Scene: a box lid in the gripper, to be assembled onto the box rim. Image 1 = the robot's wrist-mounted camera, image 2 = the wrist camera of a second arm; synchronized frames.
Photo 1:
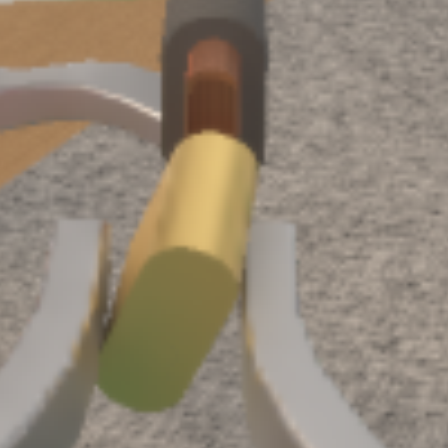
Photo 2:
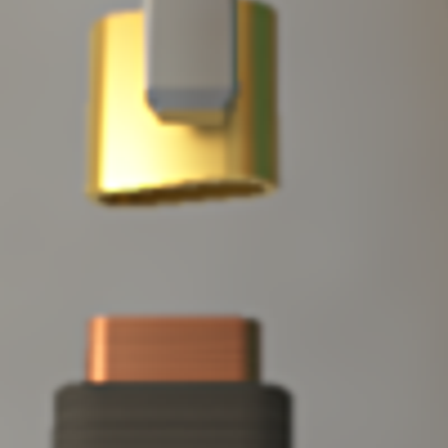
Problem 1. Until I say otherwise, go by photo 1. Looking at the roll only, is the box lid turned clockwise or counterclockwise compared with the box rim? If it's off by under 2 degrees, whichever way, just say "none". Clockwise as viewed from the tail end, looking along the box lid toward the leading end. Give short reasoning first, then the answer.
Across its leading end, its midline runs from [151, 197] to [232, 230]
Matched to the box rim, that would run from [149, 210] to [235, 217]
So it's rolled about 22° clockwise
Answer: clockwise
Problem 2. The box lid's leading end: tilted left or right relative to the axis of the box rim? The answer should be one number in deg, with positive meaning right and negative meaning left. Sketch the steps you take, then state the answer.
Leading end at [192, 213]
20 mm back along its center line: [167, 318]
If it were straight, that would be at [185, 319]
The difference has a component of 18.3 px left
At about 9.21 px/mm, that's 18.3 / 9.21 = 2.0 mm
Its tail end leans asin(2.0 / 20) = 6° that way, so its leading end points right
Answer: +6
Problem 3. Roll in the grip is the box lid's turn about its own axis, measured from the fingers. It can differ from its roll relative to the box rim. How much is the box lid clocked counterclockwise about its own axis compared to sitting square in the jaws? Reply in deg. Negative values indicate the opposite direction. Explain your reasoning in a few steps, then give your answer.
Across its leading end, its midline runs from [151, 197] to [232, 230]
Square in the fingers, that would run from [149, 210] to [235, 217]
So it's rolled about 22° clockwise
Answer: -22
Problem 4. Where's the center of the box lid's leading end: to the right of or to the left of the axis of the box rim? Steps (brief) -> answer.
Leading end at [192, 213], box rim at [212, 139]
Gap along the axis ≈ 15.8 mm
Pushed straight on, it lands at [196, 144]
Its miss has a component of 15.3 px left
Scale that way ≈ 7.64 px/mm
Offset = 15.3 / 7.64 = 2.0 mm
Answer: left
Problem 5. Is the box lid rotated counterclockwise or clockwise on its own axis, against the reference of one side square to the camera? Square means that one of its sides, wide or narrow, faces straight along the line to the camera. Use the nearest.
clockwise
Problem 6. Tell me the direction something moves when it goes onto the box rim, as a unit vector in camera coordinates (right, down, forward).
[0.02, -0.47, 0.88]
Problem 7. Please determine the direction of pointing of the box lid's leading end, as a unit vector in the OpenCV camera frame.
[0.12, -0.46, 0.88]
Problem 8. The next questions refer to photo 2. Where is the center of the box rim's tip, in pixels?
[173, 323]
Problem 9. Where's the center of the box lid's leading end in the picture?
[180, 194]
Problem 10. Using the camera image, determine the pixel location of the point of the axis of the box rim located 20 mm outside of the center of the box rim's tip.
[175, 168]
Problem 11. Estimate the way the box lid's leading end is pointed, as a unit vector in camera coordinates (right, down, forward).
[0.00, 0.99, -0.12]
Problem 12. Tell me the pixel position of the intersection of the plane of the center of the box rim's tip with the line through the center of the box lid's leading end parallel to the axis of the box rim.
[179, 319]
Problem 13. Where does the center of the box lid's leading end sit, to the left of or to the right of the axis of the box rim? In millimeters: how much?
0.7 mm right
